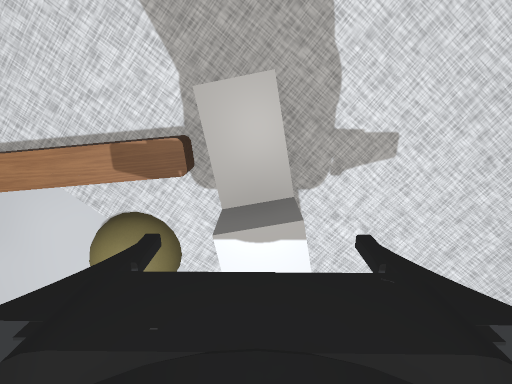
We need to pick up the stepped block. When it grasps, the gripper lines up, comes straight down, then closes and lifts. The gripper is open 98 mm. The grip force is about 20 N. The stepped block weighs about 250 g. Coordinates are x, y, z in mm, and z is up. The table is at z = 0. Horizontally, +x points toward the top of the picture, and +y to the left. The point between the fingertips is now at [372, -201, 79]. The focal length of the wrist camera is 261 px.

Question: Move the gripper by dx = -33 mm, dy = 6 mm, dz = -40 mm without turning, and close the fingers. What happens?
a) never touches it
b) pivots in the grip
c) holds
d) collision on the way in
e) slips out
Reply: c
